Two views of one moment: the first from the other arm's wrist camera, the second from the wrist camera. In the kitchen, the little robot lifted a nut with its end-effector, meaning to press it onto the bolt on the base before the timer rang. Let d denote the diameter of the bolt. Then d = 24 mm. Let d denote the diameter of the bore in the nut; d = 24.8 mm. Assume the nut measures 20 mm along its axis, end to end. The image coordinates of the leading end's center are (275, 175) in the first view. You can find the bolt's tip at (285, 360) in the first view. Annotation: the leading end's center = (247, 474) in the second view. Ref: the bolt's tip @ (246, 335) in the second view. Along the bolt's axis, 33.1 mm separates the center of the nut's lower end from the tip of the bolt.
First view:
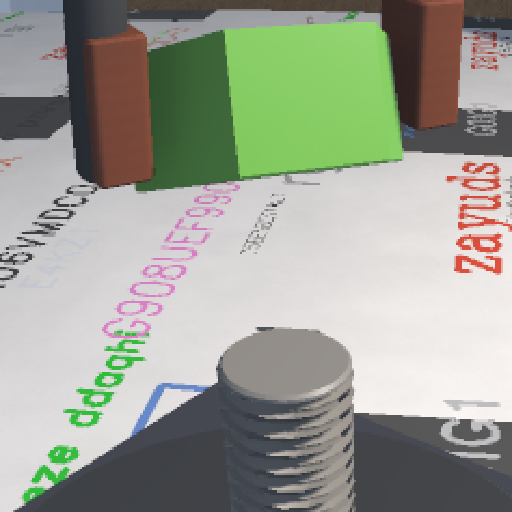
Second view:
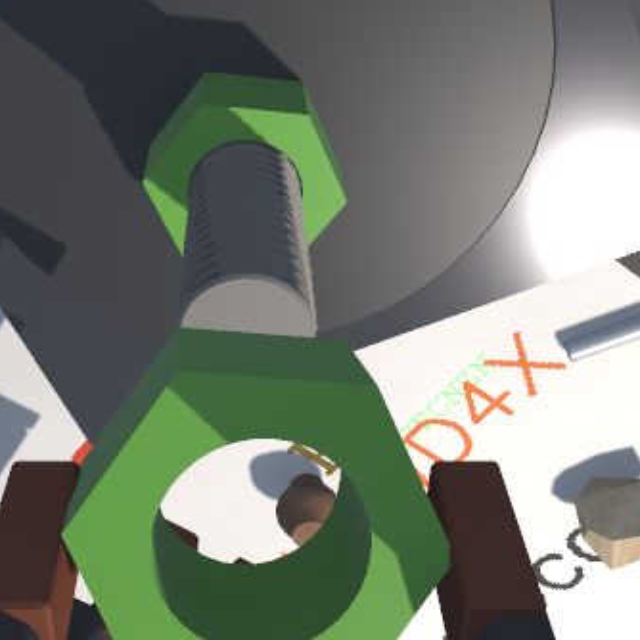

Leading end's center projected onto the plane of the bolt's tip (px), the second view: (246, 330)

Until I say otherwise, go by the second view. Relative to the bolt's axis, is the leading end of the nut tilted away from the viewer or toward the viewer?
Away

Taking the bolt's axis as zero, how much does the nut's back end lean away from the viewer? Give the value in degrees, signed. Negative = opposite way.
-21
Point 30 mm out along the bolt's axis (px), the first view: (278, 196)
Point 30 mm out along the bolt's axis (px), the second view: (247, 463)
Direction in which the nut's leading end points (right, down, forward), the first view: [0.11, 0.99, 0.11]
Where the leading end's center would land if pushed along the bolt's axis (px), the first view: (282, 357)
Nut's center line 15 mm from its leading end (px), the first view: (264, 81)
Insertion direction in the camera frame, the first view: [-0.03, 0.90, 0.44]
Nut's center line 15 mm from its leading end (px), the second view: (257, 525)

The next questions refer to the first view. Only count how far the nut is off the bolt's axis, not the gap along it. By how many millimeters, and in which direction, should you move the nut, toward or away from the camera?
1 mm toward the camera

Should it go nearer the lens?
Yes
